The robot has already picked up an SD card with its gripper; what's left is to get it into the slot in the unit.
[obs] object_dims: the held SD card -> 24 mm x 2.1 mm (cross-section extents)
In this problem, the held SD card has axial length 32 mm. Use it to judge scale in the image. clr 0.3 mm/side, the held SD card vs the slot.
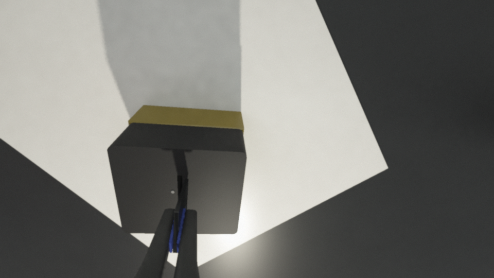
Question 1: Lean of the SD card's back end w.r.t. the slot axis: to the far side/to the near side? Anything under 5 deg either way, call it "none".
Near side
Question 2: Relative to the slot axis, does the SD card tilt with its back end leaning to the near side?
Yes
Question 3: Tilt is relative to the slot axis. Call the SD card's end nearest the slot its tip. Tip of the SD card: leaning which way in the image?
Right
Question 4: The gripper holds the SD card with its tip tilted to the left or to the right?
The tip is tilted to the right.
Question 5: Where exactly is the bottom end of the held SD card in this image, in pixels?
(185, 196)
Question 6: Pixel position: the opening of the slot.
(180, 191)
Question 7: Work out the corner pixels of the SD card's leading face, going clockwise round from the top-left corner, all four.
(185, 178), (188, 178), (186, 212), (183, 212)
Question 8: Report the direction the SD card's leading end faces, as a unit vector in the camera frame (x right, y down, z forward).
[-0.08, -0.32, 0.95]
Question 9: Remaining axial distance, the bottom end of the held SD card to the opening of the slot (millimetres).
3.4 mm
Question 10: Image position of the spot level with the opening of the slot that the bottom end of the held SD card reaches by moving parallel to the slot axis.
(186, 192)
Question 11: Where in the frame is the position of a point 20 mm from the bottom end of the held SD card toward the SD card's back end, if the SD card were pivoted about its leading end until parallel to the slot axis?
(180, 221)
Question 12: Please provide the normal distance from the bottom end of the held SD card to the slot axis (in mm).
4.0
